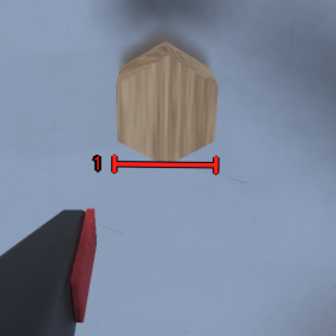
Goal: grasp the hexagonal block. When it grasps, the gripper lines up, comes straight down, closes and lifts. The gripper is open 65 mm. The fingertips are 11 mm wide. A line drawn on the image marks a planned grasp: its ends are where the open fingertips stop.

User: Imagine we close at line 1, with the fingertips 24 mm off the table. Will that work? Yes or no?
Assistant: No
